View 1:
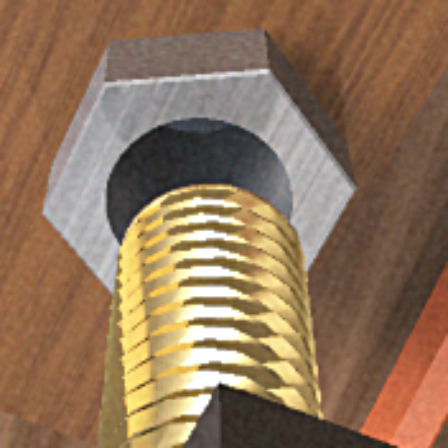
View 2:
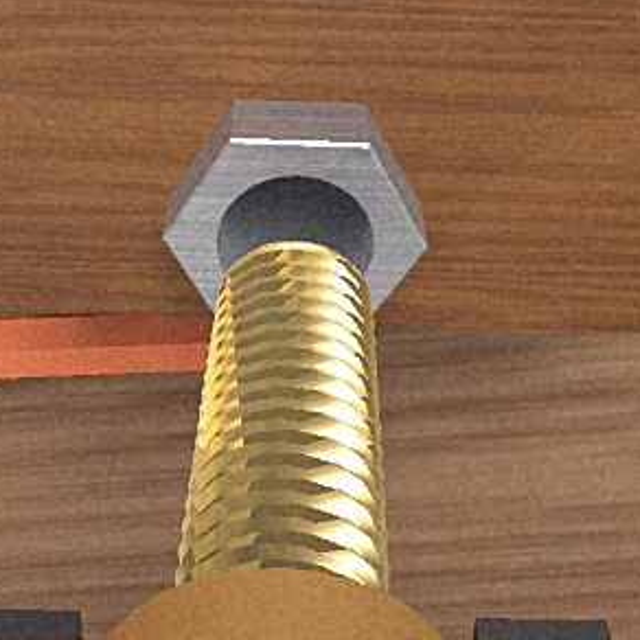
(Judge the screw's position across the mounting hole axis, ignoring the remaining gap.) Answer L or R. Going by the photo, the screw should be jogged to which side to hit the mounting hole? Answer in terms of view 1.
L
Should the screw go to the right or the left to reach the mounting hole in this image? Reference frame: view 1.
The left
